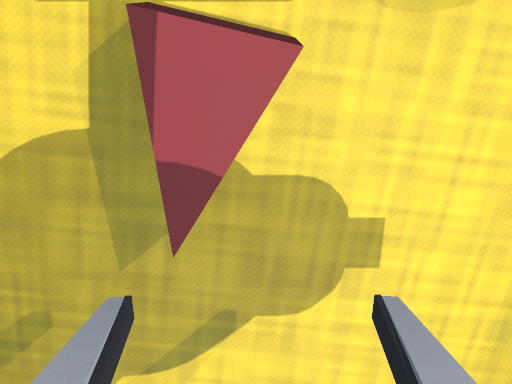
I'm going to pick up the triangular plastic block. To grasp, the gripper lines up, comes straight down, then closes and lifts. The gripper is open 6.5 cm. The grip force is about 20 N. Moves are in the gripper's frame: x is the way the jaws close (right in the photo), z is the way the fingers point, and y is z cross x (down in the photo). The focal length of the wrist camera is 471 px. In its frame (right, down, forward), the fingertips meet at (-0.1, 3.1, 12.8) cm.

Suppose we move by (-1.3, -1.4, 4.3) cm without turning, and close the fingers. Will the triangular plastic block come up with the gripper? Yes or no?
Yes

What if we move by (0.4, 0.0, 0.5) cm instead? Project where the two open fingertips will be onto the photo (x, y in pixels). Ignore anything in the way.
(153, 294) and (383, 293)

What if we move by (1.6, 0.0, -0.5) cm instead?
(189, 319) and (437, 318)

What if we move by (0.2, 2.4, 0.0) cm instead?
(148, 373) and (371, 372)

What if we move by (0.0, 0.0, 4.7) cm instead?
(163, 227) and (342, 227)

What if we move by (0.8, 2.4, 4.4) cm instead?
(188, 287) and (360, 286)

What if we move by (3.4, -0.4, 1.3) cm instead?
(257, 267) and (477, 266)

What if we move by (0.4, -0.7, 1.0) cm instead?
(152, 264) and (380, 263)
